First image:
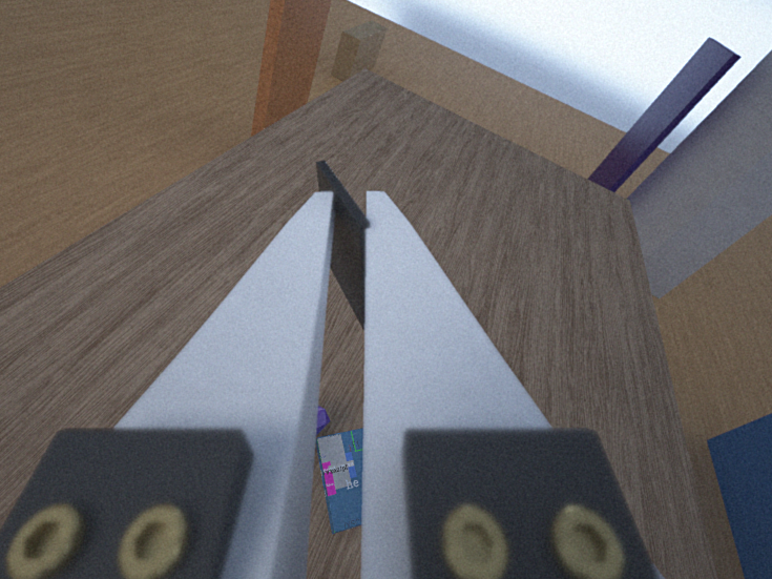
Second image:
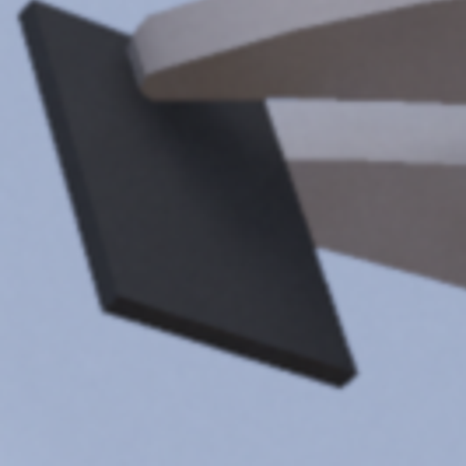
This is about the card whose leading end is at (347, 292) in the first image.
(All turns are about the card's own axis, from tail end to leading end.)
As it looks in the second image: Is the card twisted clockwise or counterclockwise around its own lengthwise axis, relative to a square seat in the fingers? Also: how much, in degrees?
25° clockwise

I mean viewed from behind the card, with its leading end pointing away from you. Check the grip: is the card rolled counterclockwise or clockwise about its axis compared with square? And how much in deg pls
25° counterclockwise

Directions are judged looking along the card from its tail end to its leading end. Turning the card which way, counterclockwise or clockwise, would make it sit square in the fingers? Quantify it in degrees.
25° clockwise
